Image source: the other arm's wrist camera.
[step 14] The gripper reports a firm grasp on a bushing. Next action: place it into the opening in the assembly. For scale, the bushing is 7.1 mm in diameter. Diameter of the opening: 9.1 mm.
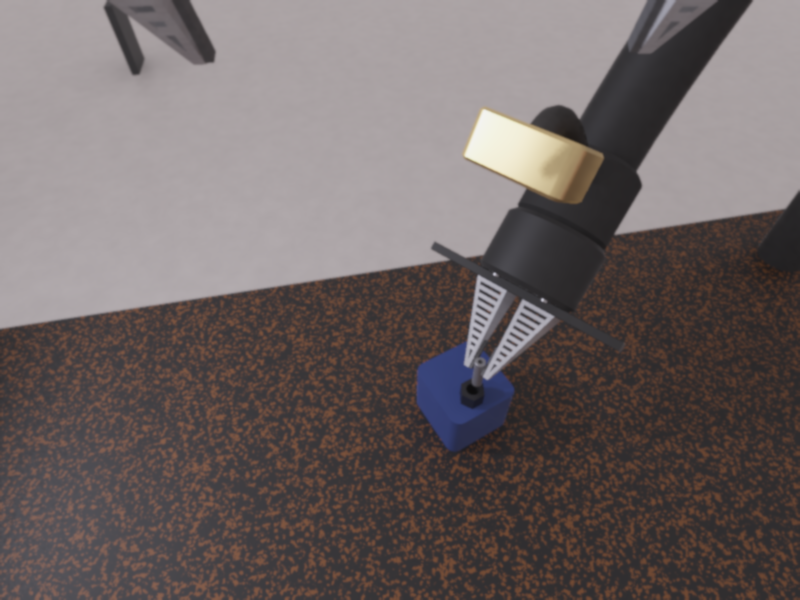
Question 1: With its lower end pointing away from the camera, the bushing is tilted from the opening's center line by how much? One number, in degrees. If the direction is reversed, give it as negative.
-1

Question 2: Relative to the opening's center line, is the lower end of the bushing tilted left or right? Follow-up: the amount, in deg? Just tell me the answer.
1° right

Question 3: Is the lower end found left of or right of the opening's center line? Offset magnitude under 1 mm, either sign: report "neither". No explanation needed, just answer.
Right

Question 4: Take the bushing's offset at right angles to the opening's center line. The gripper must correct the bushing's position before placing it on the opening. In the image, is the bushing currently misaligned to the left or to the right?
To the right

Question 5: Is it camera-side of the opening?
No.

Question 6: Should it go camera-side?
Yes.
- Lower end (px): (477, 382)
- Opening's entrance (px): (472, 389)
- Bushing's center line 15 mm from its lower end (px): (479, 369)
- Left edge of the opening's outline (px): (466, 387)
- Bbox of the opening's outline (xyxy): [466, 383, 479, 395]
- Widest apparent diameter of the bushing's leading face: 11 px
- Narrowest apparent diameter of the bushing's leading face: 9 px
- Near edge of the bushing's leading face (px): (476, 386)
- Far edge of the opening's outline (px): (473, 383)
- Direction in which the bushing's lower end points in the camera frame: [0.02, 0.66, 0.75]
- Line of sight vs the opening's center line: 31°
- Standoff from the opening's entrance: 5 mm
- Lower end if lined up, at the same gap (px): (473, 385)
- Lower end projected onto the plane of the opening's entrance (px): (476, 385)
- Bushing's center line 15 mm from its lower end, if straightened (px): (479, 370)
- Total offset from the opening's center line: 4 mm
